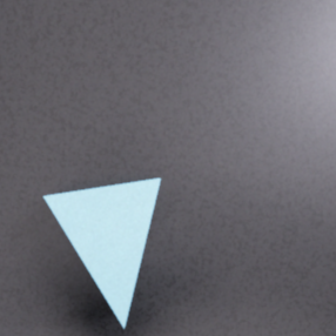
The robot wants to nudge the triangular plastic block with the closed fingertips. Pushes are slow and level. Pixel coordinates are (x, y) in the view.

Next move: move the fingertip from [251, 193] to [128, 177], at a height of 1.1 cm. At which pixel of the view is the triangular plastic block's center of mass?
[110, 233]

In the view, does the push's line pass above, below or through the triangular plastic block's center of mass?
Above it

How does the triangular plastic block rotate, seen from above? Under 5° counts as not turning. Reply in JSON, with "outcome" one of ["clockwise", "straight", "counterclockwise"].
{"outcome": "counterclockwise"}
